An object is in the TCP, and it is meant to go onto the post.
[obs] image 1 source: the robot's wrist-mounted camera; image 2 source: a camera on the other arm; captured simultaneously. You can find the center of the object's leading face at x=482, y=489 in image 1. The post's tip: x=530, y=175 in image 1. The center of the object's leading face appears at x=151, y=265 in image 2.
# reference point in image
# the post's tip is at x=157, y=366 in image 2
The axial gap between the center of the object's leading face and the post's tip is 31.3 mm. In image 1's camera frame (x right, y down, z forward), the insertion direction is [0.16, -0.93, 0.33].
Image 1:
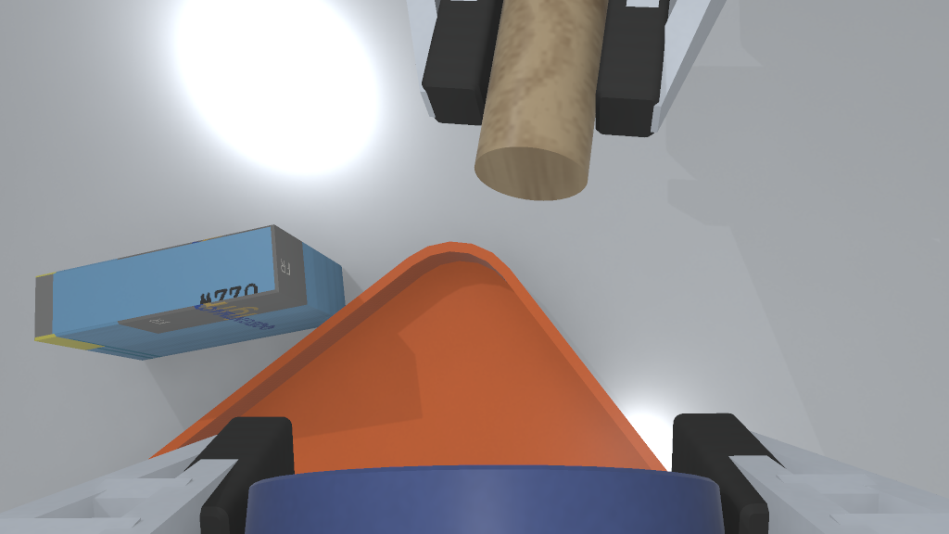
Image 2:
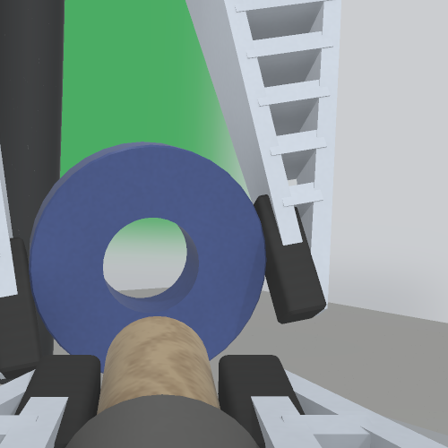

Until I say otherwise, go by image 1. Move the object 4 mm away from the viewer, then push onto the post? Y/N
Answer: No. Swing the object's rear end 9.3 degrees to the left, pivoting on its leading end. Then make that move, and guide it straight on.
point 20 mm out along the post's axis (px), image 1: x=502, y=366
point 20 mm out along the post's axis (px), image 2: x=155, y=313
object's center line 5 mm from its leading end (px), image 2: x=146, y=258
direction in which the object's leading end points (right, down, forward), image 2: [0.18, 0.13, -0.98]
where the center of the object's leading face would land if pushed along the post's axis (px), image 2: x=153, y=330
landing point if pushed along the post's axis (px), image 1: x=531, y=155
